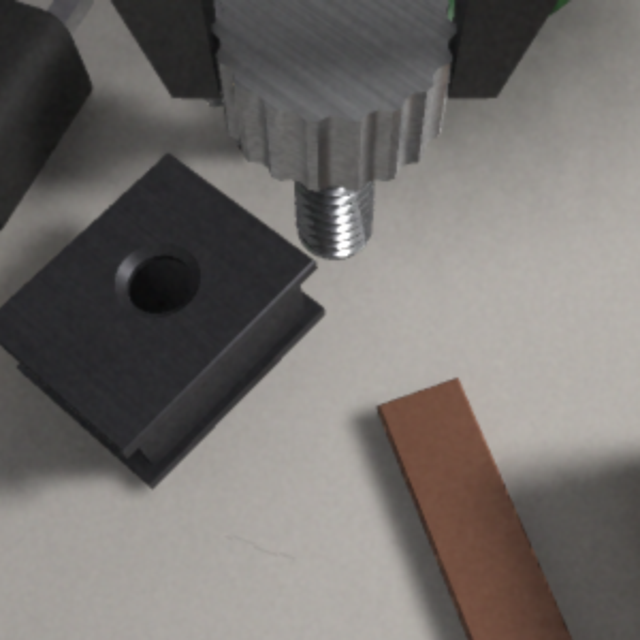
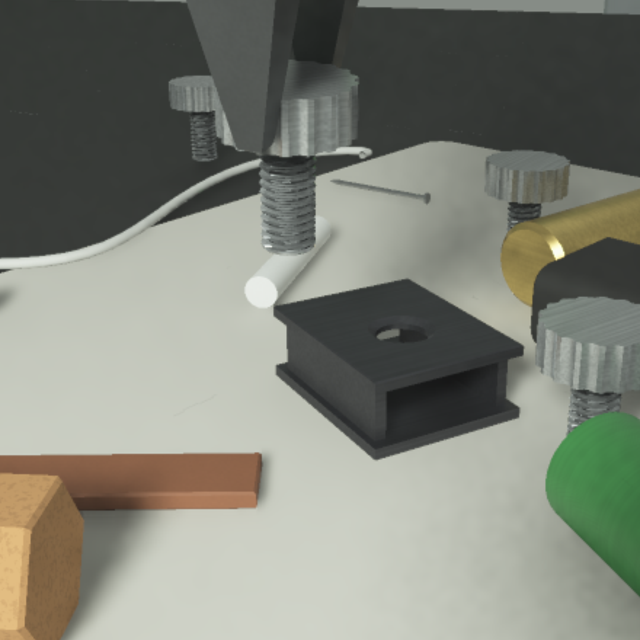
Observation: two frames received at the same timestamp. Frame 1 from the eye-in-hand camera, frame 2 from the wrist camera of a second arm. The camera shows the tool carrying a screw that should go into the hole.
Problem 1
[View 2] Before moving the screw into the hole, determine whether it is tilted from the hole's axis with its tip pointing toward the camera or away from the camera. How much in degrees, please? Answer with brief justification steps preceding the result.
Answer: Tip at x=288, y=244
30 mm back along its center line: x=287, y=108
If it were straight, that would be at x=284, y=105
The difference has a component of 3.0 px toward the camera
At about 1.07 px/mm, that's 3.0 / 1.07 = 2.8 mm
Its top leans asin(2.8 / 30) = 5° that way, so its tip points away from the camera
Final answer: 5° away
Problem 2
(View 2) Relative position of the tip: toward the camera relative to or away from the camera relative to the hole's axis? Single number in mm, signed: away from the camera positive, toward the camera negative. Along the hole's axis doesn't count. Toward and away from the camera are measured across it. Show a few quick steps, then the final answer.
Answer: View 2: tip at x=288, y=244, hole at x=402, y=328
View 1: tip at x=334, y=230, hole at x=157, y=279
Let g be the gap along the axis, d the offset away from view 2's camera, and s the offset to the right in view 2
s ≈ -26.4 mm
In view 2 it looks 17.6 mm out along the axis: 0.92 g + 0.4 d + 0.02 s = 17.6
In view 1 it looks 28.0 mm across the axis (right is positive): -0.99 d + 0.12 s = 28.0
Solving: g = 33.4 mm, d = -31.5 mm
Final answer: -31.5
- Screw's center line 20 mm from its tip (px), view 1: x=334, y=132
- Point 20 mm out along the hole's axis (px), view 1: x=127, y=216
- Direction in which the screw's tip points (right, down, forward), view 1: [0.00, 0.36, 0.93]
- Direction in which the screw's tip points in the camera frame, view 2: [-0.03, 0.87, 0.49]
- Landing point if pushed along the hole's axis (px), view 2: x=292, y=384
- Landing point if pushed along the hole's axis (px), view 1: x=348, y=338
